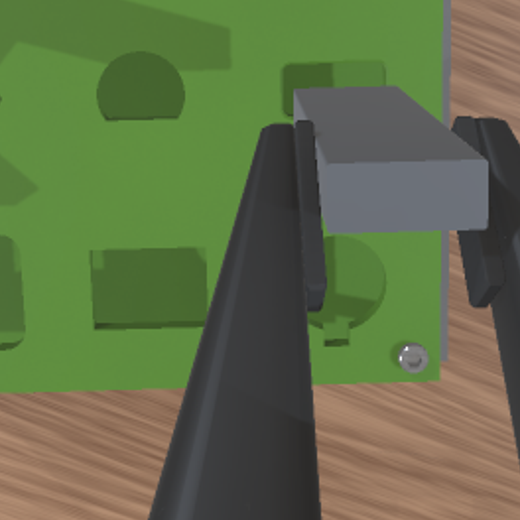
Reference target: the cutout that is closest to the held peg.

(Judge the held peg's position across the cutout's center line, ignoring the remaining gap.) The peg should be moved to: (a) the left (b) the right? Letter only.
b
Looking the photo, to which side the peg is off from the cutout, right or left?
Left
